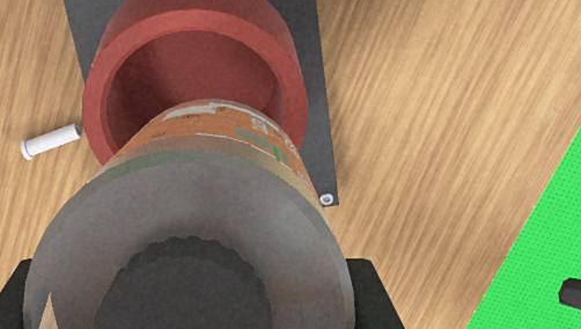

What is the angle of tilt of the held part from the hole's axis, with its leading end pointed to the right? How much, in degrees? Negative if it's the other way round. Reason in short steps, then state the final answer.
Leading end at (212, 193)
50 mm back along its center line: (203, 237)
If it were straight, that would be at (211, 304)
The difference has a component of 10.0 px to the left
At about 3.96 px/mm, that's 10.0 / 3.96 = 2.5 mm
Its rear end leans asin(2.5 / 50) = 3° that way, so its leading end points to the right
=> 3

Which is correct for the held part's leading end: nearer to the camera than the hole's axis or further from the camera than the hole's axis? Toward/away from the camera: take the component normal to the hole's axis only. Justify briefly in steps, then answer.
Leading end at (212, 193), hole at (195, 115)
Gap along the axis ≈ 46.2 mm
Pushed straight in, it lands at (212, 123)
Its miss has a component of 7.7 px further from the camera
Scale that way ≈ 2.37 px/mm
Offset = 7.7 / 2.37 = 3.2 mm
=> Further

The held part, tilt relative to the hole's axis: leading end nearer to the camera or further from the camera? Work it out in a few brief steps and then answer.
If it were straight, the held part would be seen about 34° from end-on
It's seen about 13° from end-on
Its rear end leans 34 - 13 = 21° nearer to the camera, so its leading end points further from the camera
=> Further

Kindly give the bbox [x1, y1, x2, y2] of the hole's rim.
[105, 32, 284, 191]

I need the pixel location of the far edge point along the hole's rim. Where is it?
(193, 191)

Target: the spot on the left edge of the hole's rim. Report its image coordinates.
(105, 113)

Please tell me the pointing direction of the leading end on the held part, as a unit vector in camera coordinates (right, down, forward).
[0.02, -0.03, 1.00]

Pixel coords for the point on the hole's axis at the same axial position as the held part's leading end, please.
(191, 184)
